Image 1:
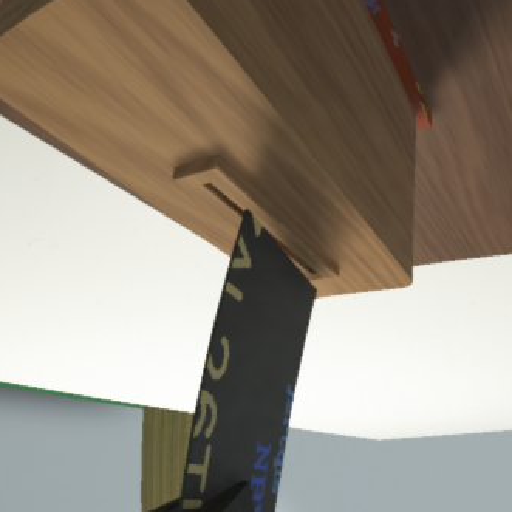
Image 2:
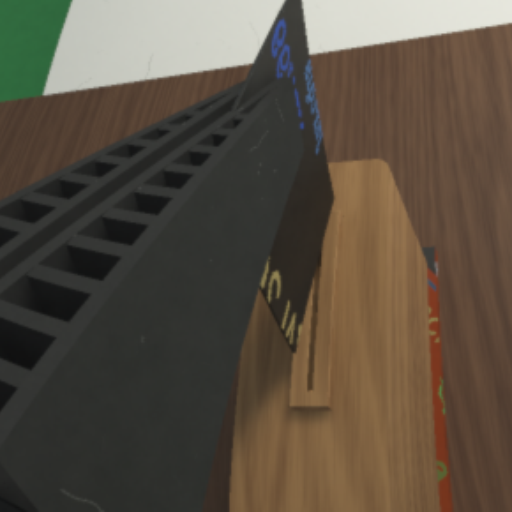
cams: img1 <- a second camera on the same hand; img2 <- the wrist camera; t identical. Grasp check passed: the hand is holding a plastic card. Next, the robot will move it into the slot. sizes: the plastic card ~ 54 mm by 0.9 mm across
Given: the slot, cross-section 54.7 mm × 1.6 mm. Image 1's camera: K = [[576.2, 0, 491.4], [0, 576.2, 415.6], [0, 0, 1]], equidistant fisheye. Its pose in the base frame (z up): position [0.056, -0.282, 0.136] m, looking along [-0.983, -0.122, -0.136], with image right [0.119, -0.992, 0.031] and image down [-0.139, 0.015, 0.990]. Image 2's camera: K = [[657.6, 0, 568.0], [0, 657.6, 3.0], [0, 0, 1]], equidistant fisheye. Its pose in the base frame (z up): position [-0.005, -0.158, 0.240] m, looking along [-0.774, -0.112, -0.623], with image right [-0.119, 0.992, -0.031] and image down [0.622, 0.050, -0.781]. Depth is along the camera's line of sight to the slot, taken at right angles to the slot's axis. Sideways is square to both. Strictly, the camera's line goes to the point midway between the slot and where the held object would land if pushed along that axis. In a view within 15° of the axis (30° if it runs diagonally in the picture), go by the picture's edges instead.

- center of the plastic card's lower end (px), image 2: (314, 271)
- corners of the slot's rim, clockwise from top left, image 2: (318, 226), (323, 226), (312, 387), (306, 387)
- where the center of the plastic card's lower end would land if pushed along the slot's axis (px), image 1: (287, 249)
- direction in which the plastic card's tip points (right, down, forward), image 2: [-0.15, 0.78, 0.61]
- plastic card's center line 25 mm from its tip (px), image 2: (300, 226)
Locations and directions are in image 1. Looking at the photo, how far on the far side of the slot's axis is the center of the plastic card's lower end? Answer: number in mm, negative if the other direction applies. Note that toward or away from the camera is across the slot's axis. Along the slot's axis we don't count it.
+8
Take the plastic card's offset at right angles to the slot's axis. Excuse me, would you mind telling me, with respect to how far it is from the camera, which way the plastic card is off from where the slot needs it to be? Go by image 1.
Too far from the camera
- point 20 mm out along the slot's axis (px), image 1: (261, 311)
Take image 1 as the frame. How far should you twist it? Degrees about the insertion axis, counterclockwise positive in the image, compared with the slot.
+8
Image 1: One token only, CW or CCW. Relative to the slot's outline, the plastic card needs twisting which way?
CCW
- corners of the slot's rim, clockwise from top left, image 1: (205, 186), (211, 184), (315, 272), (310, 273)
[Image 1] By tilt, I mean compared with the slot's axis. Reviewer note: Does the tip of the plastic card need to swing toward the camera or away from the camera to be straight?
The tip needs to swing 5° away from the camera.
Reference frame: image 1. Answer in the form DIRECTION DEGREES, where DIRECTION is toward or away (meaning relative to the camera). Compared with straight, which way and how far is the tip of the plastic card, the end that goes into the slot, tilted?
toward 5
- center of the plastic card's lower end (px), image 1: (286, 255)
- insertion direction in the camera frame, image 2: [0.03, 0.78, 0.62]
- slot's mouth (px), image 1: (268, 235)
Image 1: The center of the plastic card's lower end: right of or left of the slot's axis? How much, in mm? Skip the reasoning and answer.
5 mm right
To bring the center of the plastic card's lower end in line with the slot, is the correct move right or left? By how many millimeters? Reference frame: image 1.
5 mm left
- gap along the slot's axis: 1 mm
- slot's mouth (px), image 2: (314, 302)
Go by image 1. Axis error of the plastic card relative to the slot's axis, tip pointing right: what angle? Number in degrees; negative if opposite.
+9
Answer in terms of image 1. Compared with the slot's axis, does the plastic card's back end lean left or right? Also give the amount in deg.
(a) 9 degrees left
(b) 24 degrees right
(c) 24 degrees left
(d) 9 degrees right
a
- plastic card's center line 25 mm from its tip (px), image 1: (264, 347)
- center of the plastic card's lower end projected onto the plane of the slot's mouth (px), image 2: (315, 273)
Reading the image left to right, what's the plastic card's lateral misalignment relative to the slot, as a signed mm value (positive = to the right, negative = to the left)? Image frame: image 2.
+5 mm
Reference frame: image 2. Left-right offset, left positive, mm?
-5 mm
